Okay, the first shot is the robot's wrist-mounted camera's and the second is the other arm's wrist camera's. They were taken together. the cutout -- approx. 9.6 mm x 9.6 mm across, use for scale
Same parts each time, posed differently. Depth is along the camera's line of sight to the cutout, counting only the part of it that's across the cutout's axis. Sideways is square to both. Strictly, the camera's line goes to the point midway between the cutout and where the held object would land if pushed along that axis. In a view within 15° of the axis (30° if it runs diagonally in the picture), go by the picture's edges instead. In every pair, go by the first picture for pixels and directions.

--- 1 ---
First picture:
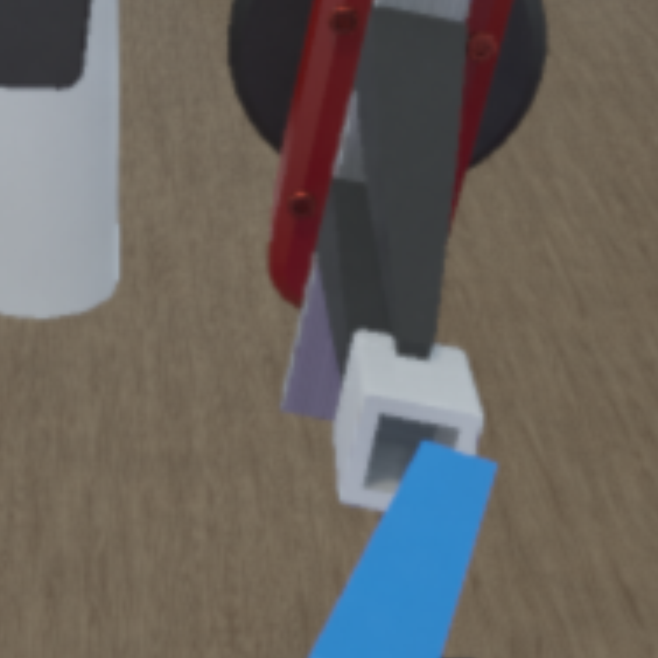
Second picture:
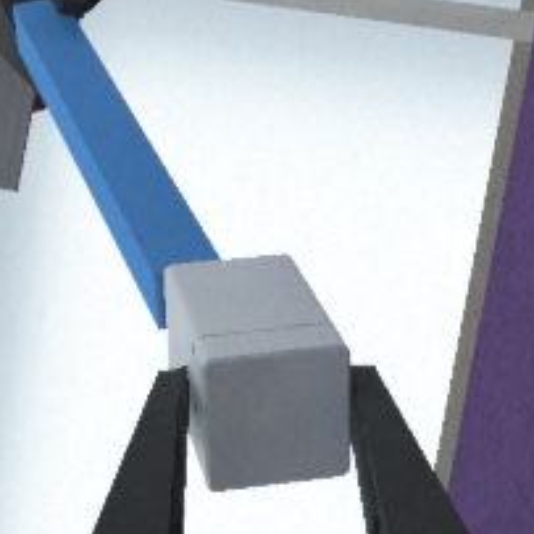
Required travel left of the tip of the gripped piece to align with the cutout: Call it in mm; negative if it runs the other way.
4
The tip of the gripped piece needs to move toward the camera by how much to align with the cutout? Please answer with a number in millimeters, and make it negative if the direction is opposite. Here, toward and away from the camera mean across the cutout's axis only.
-1
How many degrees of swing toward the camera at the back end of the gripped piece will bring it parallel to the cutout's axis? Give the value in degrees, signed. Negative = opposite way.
-12

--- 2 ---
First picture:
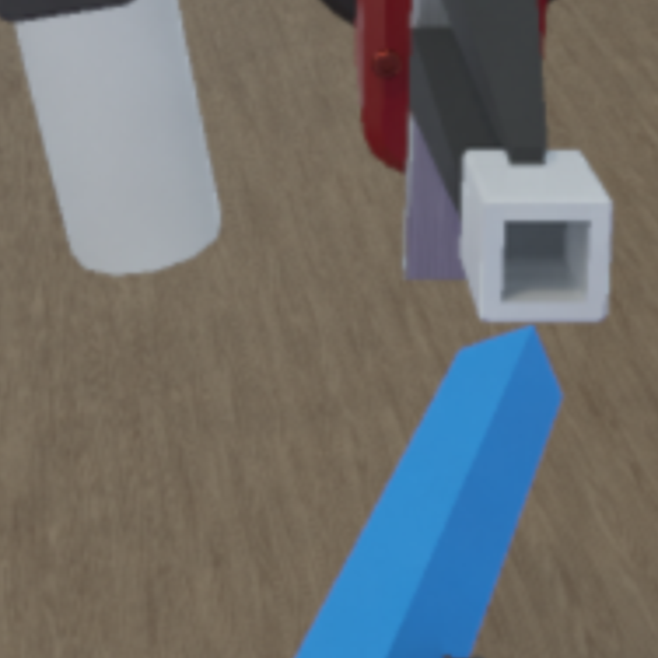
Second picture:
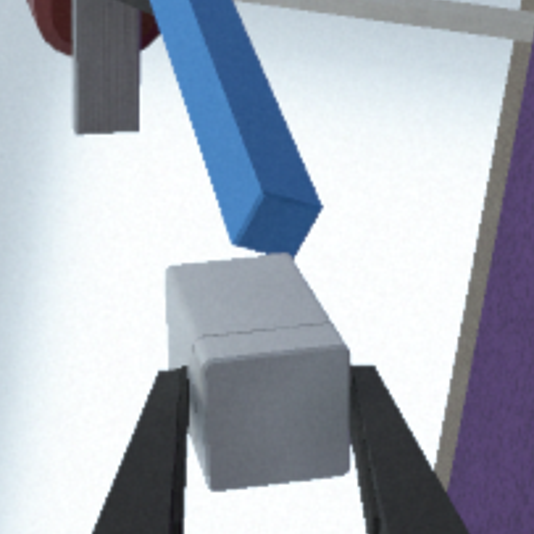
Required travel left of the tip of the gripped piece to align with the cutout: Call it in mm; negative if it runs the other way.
-8
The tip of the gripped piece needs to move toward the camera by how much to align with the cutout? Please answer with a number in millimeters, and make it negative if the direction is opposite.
6

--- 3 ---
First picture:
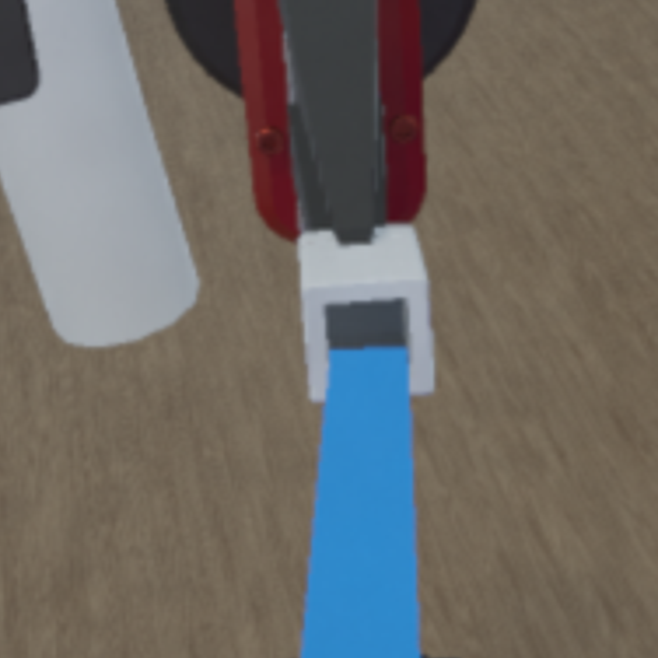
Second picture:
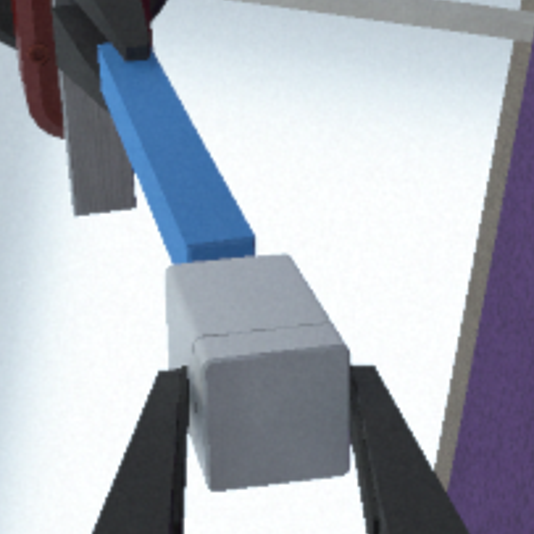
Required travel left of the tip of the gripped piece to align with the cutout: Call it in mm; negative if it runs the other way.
0
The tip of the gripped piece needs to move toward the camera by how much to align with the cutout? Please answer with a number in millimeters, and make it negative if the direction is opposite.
1
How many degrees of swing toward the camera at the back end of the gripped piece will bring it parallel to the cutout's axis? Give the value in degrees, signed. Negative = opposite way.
-1
